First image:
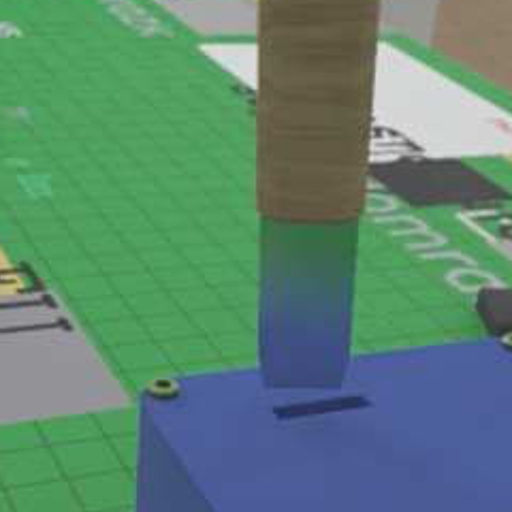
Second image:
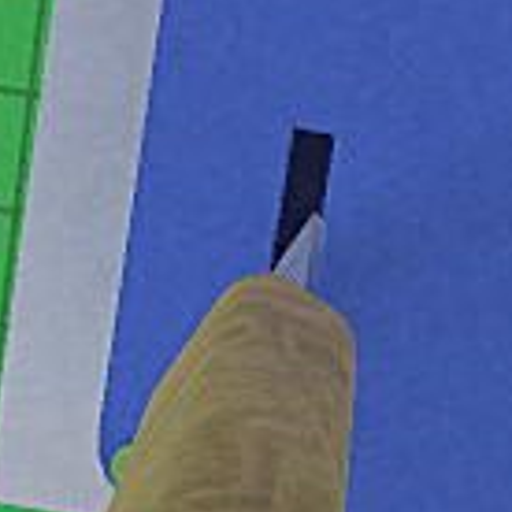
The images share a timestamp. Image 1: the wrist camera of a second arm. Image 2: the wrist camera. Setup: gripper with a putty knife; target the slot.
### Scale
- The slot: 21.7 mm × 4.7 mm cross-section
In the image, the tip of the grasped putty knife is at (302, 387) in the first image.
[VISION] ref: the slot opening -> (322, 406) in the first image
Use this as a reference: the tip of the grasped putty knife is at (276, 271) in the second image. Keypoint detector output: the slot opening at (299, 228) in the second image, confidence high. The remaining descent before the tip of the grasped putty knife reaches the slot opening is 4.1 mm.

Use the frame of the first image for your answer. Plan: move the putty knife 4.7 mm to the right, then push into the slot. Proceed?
No. Swing the putty knife's back end 5 degrees to the right, pivoting on its tip. Roll it 25 degrees anticlockwise, as seen from its back end. Then make that move, and guide it straight in.
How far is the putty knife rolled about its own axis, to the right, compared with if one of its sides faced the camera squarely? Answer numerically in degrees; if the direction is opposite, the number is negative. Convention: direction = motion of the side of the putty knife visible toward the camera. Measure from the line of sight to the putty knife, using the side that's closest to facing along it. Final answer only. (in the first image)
2
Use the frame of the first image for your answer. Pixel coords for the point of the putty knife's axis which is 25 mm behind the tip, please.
(307, 273)
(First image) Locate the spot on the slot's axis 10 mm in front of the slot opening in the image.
(329, 363)
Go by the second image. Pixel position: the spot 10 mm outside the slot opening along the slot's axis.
(297, 243)
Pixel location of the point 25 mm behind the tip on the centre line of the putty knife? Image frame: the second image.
(261, 338)
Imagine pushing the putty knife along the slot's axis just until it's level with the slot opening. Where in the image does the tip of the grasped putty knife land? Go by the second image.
(277, 264)
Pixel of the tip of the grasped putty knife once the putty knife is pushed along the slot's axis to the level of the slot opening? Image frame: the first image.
(299, 404)
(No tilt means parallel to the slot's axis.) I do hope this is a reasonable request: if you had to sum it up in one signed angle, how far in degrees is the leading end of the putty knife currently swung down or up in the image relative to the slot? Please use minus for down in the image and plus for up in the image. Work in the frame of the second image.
+5°
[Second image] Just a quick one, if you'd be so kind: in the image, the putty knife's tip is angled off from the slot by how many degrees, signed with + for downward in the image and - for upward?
-5°
